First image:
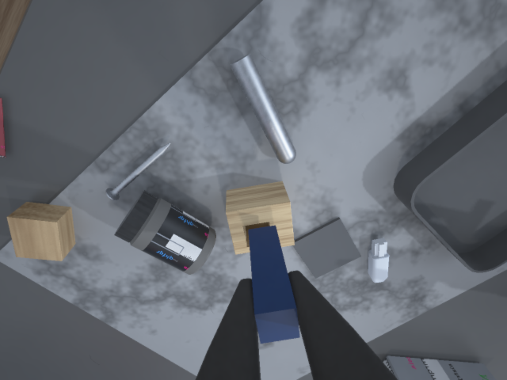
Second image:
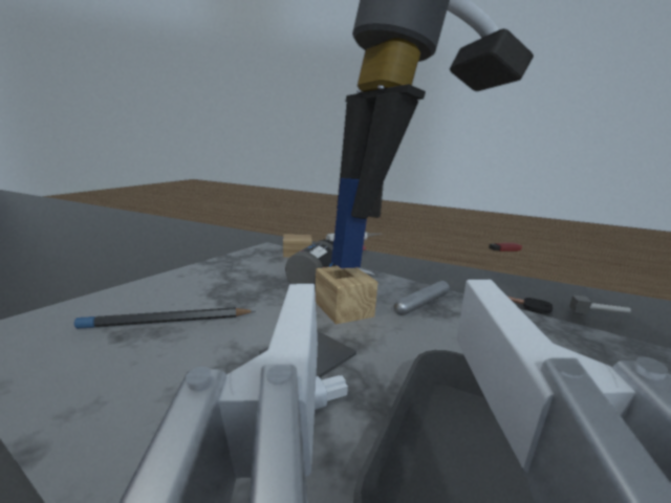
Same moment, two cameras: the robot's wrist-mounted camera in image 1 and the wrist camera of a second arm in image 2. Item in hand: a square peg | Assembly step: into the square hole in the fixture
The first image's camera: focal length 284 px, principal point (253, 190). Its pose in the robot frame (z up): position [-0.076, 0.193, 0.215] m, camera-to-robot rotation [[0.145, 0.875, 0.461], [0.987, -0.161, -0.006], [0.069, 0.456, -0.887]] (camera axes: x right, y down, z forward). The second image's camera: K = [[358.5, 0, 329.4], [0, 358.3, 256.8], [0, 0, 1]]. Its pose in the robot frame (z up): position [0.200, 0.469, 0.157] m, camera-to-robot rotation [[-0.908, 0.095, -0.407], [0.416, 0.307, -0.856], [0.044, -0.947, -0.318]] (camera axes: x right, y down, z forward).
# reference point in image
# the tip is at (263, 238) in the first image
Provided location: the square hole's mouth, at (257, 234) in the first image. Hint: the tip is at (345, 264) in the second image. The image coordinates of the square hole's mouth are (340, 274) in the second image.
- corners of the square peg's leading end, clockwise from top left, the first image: (248, 229), (275, 225), (278, 248), (252, 252)

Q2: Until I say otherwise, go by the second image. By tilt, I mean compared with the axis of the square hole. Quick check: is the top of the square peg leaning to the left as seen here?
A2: No.

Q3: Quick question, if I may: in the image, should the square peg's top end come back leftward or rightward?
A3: It should come back 3° leftward.
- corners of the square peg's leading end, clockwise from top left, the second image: (331, 261), (350, 260), (360, 267), (340, 268)
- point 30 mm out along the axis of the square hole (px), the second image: (341, 243)
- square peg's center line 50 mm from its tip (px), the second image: (352, 211)
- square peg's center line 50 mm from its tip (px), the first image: (271, 287)
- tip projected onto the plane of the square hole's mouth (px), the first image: (262, 230)
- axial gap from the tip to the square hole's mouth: 10.4 mm
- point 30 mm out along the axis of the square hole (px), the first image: (261, 261)

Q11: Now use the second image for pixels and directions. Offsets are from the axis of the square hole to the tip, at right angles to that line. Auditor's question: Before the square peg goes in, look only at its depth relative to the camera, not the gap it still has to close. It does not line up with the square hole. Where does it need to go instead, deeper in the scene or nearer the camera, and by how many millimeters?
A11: Deeper in the scene, 2.0 mm

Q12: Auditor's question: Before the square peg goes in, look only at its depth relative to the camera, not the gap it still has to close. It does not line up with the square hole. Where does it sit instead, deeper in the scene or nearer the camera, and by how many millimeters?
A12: Nearer the camera, 2.0 mm
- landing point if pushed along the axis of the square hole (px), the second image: (345, 275)
